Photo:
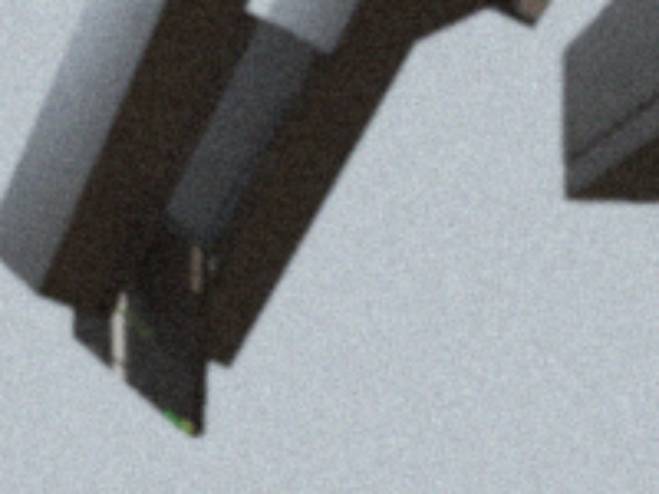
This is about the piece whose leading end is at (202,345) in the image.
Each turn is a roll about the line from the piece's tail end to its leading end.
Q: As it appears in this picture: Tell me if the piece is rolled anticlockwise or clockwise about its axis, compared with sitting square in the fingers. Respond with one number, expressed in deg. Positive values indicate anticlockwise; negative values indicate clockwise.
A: +28.2
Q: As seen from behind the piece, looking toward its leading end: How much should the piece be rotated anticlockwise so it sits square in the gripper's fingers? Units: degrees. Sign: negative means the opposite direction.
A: +28.2
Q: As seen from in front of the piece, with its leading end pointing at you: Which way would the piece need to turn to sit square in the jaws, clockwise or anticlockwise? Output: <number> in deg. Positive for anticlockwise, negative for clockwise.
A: -28.2
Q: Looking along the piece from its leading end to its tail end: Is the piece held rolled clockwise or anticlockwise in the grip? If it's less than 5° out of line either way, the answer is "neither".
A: Anticlockwise
